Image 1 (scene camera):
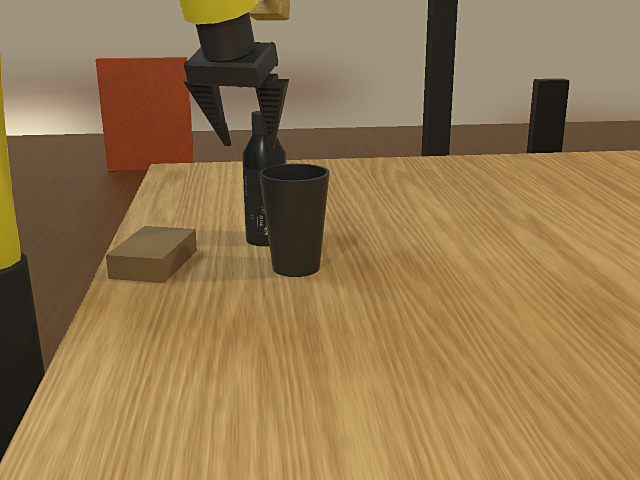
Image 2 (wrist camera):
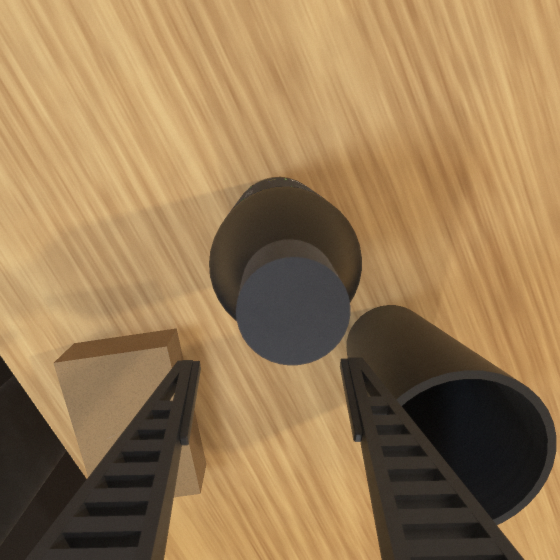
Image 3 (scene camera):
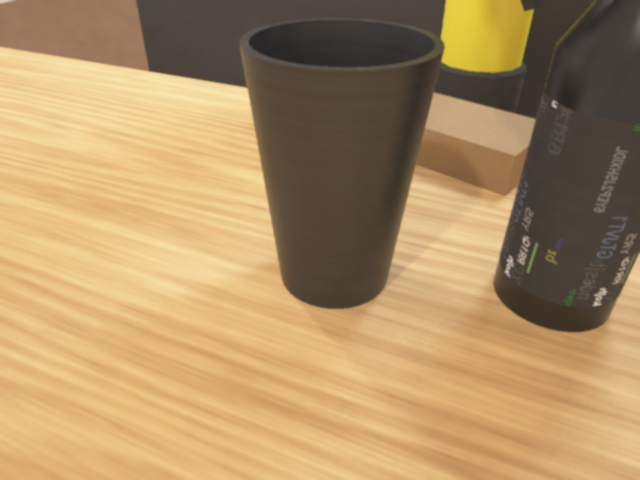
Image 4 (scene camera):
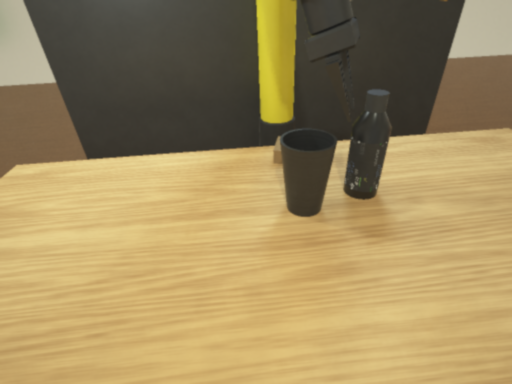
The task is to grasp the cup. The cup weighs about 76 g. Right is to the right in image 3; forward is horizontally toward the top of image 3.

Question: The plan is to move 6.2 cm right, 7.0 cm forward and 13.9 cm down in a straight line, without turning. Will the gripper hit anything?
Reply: Yes
